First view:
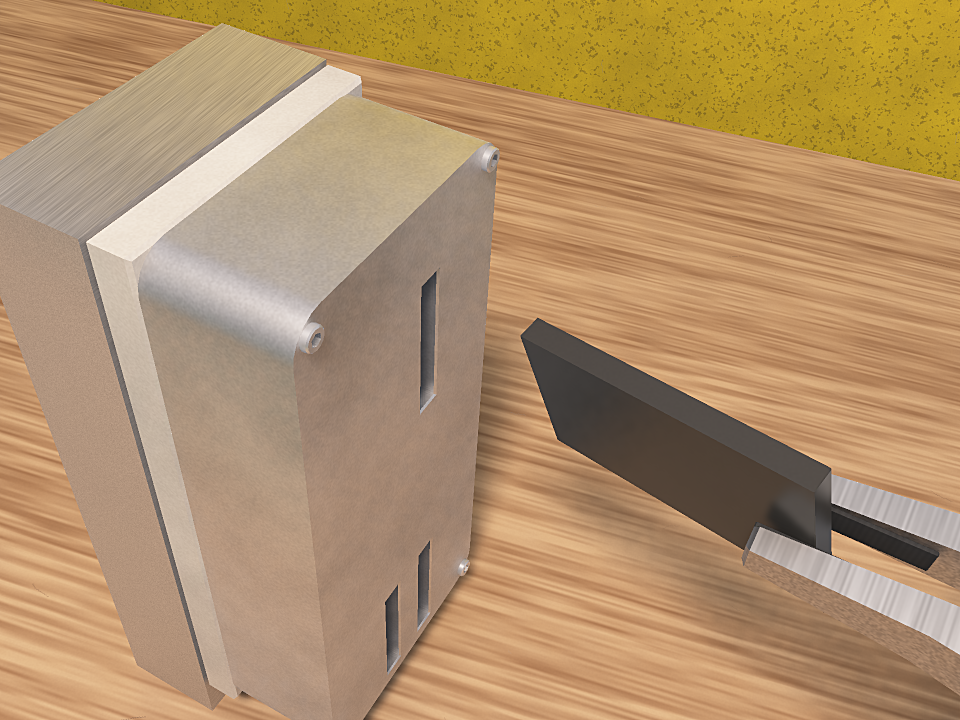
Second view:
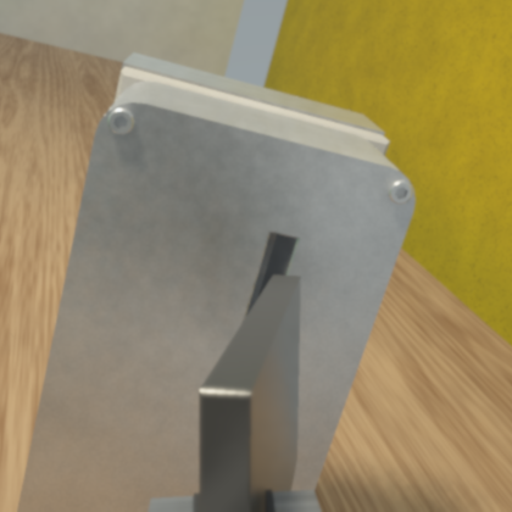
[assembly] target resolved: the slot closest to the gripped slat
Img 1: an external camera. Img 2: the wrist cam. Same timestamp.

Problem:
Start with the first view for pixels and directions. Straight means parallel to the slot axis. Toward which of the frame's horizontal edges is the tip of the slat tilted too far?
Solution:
Toward the top edge

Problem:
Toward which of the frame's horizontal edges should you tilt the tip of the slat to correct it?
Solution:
Toward the bottom edge

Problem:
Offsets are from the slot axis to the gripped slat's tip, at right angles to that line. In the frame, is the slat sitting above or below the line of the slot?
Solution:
Above

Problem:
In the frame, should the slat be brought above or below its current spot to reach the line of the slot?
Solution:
Below

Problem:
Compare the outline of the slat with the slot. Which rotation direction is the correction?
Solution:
Clockwise

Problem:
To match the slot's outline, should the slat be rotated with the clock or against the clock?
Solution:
with

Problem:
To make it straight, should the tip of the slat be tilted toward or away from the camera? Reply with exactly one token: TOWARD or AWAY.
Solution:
TOWARD

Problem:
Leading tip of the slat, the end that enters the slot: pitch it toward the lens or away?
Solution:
Toward the lens

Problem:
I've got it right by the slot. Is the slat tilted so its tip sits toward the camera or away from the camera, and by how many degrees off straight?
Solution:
Tip away from the camera, 17°
